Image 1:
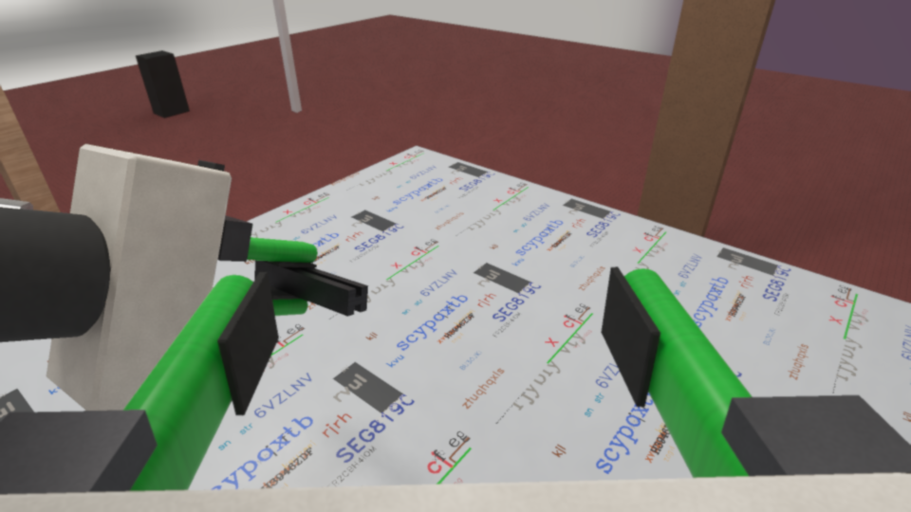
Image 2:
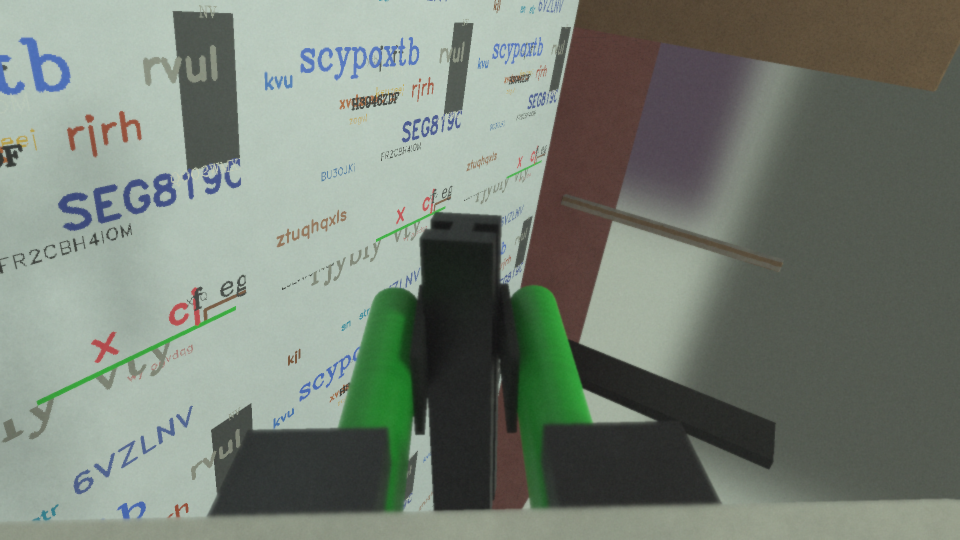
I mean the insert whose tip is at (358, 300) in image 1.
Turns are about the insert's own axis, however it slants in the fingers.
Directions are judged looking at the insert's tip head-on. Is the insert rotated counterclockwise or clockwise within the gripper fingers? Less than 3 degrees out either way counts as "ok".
Counterclockwise

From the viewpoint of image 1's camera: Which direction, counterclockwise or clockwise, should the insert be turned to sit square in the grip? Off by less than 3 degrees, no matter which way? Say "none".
Clockwise

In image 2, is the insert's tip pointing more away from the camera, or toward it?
Away

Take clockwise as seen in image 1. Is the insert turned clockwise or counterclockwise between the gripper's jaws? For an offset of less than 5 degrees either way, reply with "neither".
Counterclockwise

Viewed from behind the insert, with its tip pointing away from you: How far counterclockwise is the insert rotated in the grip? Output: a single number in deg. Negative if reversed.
-10.4
